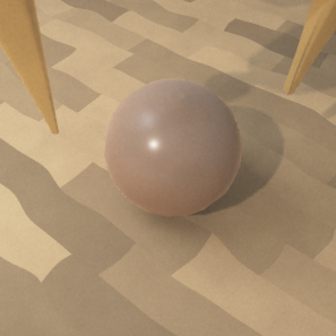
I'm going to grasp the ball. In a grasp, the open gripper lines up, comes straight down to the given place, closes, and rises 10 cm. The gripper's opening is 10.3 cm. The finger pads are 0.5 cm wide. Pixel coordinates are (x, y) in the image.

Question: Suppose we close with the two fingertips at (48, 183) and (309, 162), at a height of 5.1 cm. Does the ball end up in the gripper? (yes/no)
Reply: no
